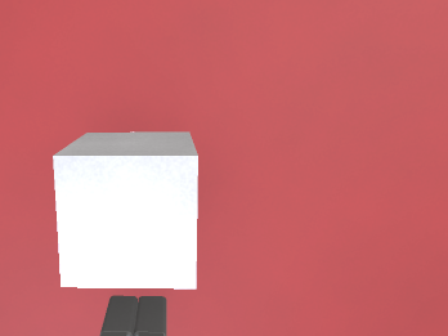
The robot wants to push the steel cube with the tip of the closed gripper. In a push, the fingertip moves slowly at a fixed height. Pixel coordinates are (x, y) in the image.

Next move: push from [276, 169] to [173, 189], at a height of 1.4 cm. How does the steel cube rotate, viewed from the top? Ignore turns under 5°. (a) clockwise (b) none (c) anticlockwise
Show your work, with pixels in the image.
In the image, it goes mostly left.
The center of mass is at [134, 199].
The push's line passes through the center of mass.
Pushing left, through the center of mass, slides it with almost no turn.
Answer: b
